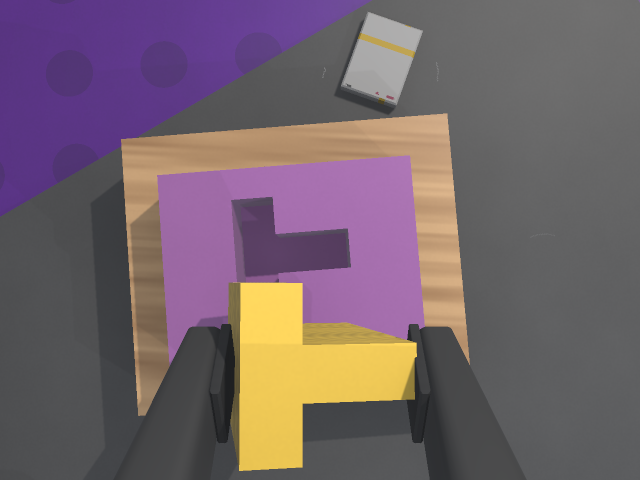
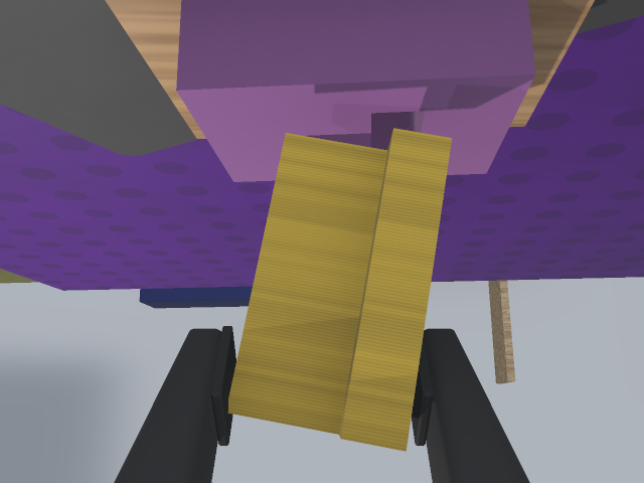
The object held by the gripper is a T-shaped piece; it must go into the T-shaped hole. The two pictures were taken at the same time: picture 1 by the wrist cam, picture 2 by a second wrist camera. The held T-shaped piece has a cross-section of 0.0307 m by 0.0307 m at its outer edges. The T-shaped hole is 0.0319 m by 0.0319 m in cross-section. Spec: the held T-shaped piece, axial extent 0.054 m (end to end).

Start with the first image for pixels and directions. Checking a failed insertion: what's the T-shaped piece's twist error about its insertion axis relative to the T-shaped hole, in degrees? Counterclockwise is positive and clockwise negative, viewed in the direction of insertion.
-4°
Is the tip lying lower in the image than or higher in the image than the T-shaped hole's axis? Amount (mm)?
23.5 mm lower
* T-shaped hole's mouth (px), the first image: (292, 252)
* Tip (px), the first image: (288, 342)
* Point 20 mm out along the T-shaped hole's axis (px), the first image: (288, 249)
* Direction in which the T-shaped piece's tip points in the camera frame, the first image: [-0.18, 0.07, 0.98]
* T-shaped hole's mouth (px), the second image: (353, 143)
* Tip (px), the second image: (361, 155)
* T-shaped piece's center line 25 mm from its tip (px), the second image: (339, 274)
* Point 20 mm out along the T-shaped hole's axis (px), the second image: (355, 221)
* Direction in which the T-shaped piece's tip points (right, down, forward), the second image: [0.18, -0.96, 0.23]
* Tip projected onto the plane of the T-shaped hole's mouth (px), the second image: (360, 97)
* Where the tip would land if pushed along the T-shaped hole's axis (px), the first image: (291, 337)
